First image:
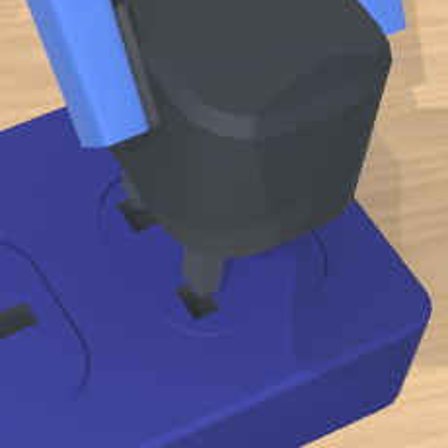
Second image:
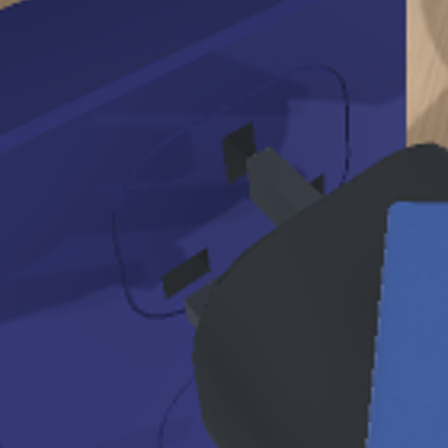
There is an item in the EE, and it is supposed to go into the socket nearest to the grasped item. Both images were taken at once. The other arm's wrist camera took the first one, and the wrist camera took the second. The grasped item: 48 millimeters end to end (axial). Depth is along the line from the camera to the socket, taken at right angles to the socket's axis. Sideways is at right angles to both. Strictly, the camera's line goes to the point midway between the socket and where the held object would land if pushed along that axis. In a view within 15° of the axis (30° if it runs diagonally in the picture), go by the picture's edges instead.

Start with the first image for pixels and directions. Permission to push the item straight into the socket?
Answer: Yes. It's lined up and straight, so push it straight in.
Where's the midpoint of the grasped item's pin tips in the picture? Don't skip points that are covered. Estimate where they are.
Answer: (214, 219)
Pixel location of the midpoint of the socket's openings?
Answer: (212, 236)
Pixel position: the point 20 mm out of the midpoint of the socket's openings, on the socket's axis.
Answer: (224, 161)
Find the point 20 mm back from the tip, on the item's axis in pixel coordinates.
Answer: (226, 142)
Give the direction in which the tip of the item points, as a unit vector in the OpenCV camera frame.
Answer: [-0.02, 0.44, 0.90]
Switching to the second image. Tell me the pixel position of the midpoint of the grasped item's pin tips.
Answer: (262, 207)
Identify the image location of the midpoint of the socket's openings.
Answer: (244, 189)
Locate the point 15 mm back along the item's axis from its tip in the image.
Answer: (322, 270)
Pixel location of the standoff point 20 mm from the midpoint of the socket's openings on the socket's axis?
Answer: (323, 271)
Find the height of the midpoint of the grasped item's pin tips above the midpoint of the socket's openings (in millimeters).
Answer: 4.8
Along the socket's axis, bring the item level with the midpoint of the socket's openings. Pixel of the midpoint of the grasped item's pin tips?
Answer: (244, 189)
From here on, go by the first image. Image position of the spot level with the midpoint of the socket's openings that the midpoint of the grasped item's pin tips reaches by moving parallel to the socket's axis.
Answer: (212, 237)
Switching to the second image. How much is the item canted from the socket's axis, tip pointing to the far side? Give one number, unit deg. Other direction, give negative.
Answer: 0
